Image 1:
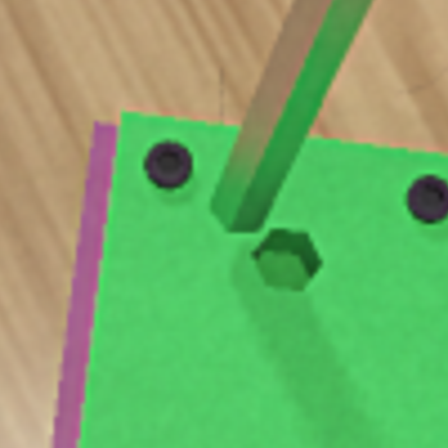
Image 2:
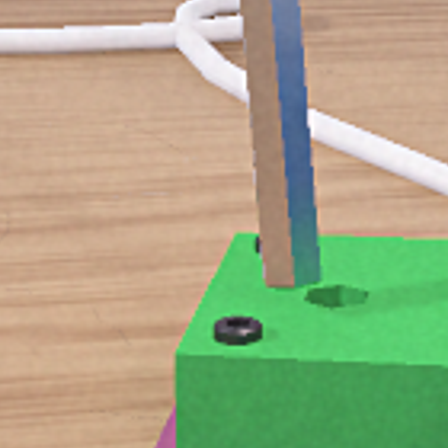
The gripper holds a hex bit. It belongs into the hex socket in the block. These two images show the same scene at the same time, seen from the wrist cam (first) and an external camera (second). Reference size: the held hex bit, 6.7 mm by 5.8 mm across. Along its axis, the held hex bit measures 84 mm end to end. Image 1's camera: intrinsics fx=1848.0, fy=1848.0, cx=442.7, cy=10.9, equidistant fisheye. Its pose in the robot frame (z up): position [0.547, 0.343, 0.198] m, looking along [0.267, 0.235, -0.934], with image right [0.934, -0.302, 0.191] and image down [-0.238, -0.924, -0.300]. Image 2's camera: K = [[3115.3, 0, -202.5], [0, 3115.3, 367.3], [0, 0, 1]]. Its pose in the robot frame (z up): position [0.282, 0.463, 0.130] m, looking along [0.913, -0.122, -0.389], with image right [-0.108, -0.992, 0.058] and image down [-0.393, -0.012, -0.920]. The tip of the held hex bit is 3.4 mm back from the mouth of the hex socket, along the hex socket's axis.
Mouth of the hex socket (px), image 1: (287, 259)
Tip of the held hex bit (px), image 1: (239, 207)
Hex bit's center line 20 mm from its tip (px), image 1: (278, 121)
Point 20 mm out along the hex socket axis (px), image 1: (314, 194)
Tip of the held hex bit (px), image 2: (292, 282)
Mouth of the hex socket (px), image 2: (336, 296)
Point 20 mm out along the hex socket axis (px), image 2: (335, 112)
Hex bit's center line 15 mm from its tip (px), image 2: (280, 140)
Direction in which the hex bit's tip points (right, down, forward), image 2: [0.12, 0.96, 0.27]
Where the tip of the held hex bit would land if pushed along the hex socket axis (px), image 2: (292, 313)
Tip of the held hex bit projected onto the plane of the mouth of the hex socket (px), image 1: (236, 217)

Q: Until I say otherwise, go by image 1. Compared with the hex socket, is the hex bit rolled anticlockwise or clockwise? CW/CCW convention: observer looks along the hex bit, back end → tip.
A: Anticlockwise

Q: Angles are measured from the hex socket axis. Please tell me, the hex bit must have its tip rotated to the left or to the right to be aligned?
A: To the right.

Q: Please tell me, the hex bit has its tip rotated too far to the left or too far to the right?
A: Too far to the left.

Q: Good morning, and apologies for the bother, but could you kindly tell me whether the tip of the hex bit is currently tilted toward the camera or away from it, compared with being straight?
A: Toward

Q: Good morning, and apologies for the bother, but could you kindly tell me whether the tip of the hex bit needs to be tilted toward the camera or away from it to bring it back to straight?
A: Away

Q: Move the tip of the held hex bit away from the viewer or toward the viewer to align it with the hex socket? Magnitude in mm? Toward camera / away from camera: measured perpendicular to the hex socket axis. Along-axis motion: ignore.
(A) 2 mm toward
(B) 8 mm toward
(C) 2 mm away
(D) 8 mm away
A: A

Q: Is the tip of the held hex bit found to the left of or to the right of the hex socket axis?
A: Left

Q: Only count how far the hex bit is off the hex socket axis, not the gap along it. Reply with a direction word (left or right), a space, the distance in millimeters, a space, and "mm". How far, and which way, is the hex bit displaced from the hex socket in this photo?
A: left 6 mm
